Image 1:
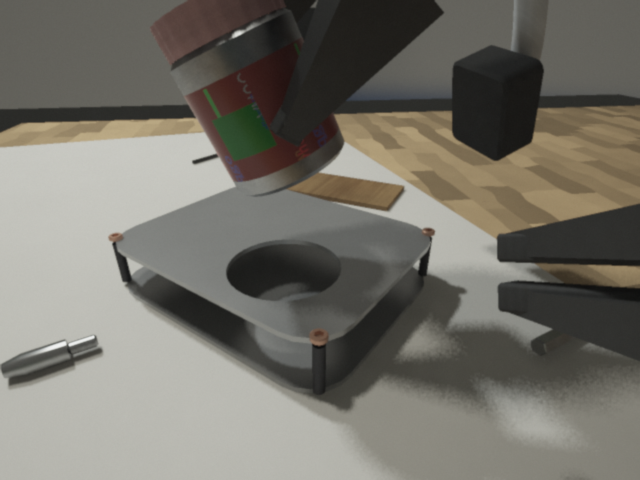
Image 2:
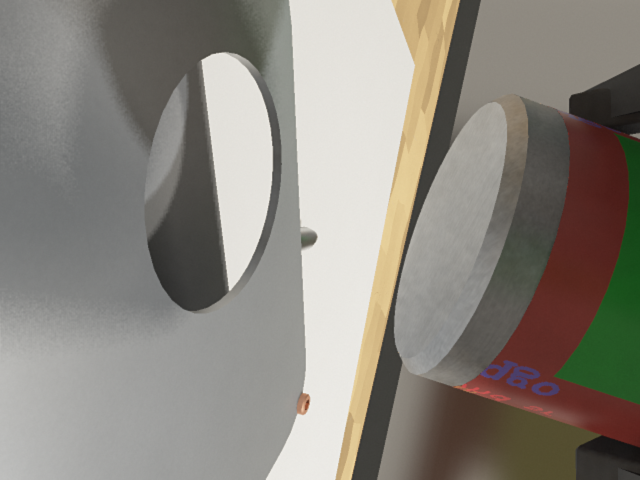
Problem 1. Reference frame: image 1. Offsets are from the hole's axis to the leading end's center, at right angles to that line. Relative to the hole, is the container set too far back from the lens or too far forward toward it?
Too far back from the lens, 4.2 mm.
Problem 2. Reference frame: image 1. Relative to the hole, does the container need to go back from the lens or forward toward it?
Forward toward the lens, 4.2 mm.
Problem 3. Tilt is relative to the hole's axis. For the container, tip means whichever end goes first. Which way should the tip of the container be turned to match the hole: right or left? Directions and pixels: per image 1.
Left
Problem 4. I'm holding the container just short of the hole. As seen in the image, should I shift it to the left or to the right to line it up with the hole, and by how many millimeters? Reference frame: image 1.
To the left, 5.3 mm
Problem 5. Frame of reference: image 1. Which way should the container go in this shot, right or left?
It should go left.
